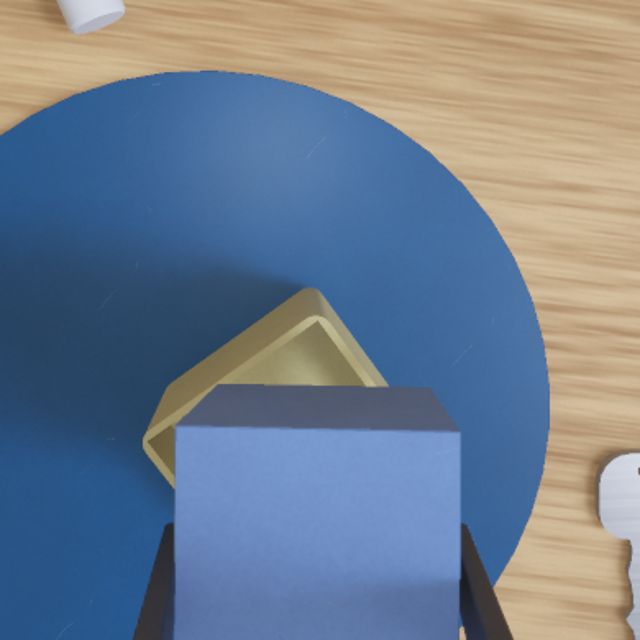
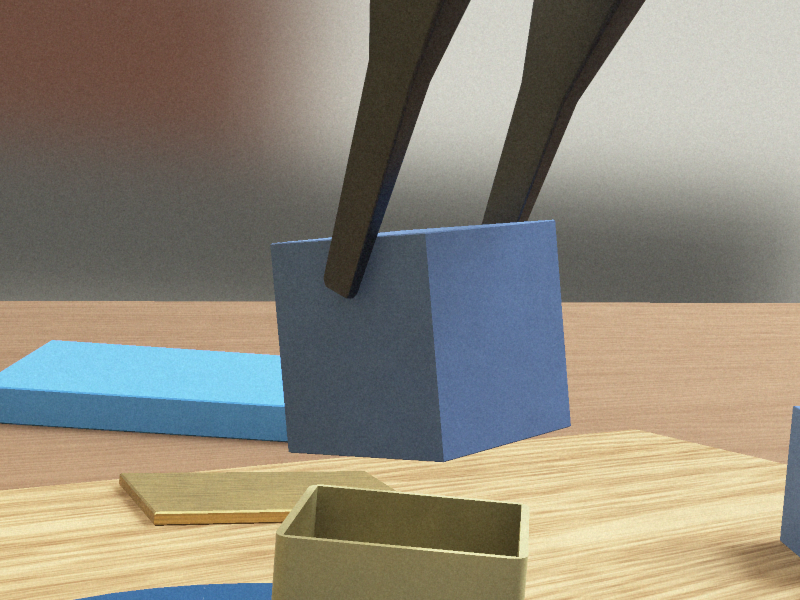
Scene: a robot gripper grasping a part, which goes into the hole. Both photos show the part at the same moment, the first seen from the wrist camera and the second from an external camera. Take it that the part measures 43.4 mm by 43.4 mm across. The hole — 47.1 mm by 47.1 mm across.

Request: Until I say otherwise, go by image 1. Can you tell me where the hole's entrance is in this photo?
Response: [293, 463]
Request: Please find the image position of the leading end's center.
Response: [322, 490]
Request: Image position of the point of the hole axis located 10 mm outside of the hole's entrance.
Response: [294, 481]
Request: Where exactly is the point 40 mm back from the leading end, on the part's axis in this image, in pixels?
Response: [316, 559]
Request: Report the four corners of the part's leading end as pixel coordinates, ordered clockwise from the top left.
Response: [218, 383], [430, 387], [428, 600], [217, 592]
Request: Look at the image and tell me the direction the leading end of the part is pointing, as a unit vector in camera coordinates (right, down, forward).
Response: [0.08, 0.00, 1.00]
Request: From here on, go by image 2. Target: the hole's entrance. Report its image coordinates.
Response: [410, 518]
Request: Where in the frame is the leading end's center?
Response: [430, 439]
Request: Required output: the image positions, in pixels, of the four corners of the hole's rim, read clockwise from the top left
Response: [317, 485], [521, 504], [518, 557], [283, 534]
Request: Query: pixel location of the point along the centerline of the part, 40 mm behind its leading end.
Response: [415, 255]
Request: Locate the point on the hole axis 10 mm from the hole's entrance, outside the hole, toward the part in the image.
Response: [413, 472]
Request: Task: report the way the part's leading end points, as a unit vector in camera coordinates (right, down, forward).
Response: [0.08, 0.99, 0.06]
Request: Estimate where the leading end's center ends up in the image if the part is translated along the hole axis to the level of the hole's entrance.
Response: [424, 514]
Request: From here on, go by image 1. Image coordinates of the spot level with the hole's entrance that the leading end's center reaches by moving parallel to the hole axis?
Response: [318, 460]
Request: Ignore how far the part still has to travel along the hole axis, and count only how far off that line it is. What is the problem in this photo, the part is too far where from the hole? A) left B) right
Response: B
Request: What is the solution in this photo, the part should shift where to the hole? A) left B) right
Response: A
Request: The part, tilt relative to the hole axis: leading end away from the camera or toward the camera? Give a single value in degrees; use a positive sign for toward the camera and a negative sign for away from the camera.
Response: -8
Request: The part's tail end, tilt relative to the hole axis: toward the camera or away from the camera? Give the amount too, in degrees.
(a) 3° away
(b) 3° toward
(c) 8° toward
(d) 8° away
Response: c
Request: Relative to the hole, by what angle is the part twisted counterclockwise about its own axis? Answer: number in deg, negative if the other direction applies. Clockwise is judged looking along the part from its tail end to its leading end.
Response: -36
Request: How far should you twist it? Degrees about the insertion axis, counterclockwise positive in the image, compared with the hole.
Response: +36
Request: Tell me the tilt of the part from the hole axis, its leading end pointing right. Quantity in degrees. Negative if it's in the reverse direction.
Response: +4
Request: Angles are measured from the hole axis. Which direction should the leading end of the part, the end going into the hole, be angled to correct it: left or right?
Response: left
